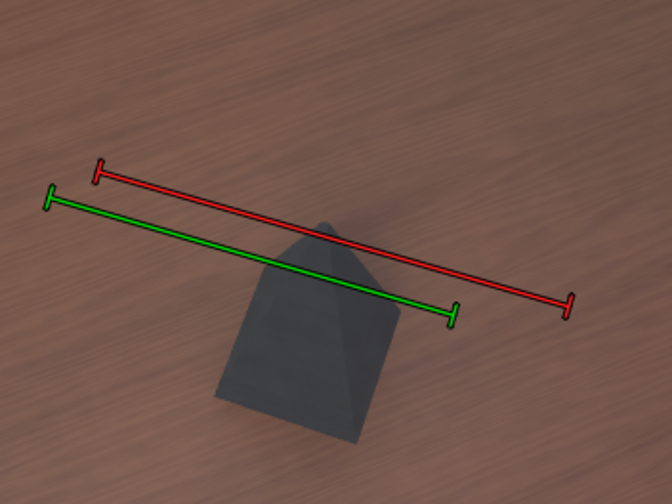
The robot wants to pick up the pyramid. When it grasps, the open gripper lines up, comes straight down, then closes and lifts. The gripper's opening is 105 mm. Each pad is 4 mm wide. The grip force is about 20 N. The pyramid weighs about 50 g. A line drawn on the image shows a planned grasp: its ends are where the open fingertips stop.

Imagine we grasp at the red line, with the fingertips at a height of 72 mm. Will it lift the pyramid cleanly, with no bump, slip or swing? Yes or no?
Yes
